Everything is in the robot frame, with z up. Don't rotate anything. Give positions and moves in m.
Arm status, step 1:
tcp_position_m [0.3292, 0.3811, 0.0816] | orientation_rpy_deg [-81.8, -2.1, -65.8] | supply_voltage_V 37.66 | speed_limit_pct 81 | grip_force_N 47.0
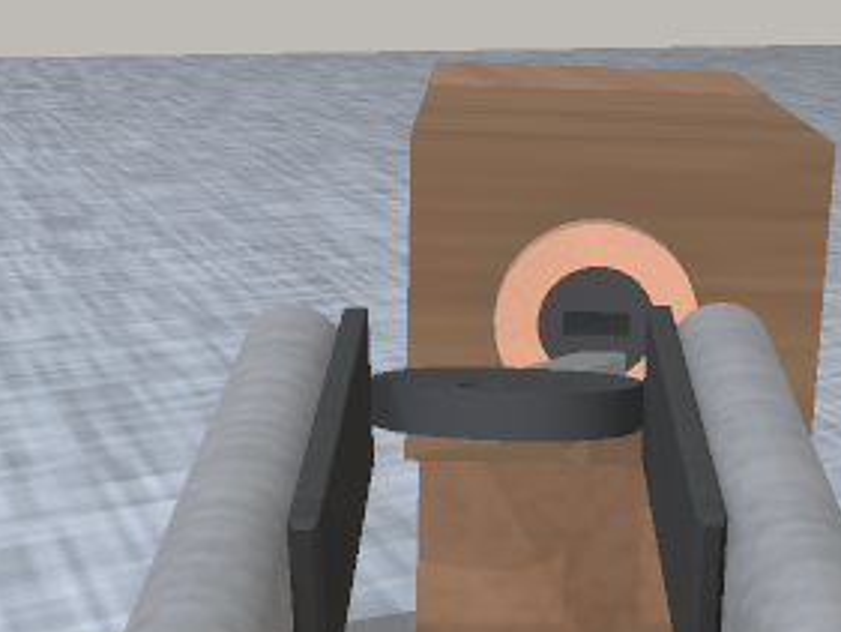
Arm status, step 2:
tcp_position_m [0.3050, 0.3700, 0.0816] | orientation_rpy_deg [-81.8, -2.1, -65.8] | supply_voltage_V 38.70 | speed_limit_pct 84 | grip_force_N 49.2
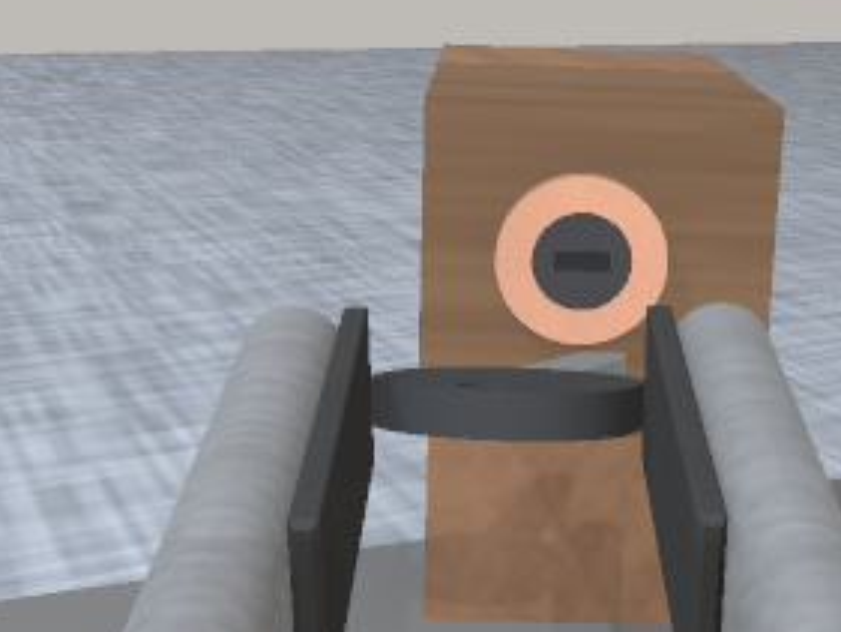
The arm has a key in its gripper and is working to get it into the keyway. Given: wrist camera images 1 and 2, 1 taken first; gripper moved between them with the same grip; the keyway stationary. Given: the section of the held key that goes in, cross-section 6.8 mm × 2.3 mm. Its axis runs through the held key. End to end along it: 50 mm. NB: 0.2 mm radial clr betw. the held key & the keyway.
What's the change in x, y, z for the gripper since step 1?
[-0.0242, -0.0111, 0.0000]

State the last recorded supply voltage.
38.70 V
